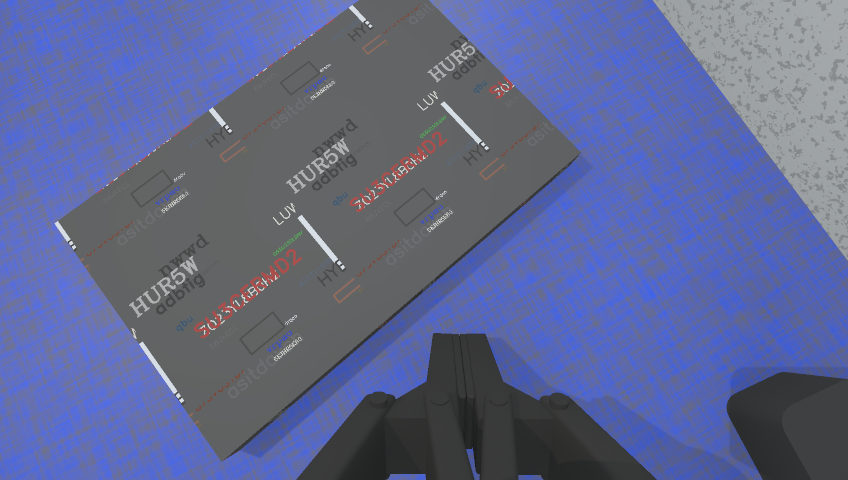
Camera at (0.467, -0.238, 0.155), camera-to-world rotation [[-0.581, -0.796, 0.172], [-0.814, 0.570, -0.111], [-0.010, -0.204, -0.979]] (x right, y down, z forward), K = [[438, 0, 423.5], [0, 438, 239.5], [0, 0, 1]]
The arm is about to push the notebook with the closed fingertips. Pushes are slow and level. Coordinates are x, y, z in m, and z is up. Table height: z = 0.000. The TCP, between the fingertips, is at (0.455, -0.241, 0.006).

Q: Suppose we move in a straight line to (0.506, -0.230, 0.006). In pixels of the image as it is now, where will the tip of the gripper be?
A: (345, 252)

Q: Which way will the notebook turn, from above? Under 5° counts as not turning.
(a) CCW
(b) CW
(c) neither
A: b
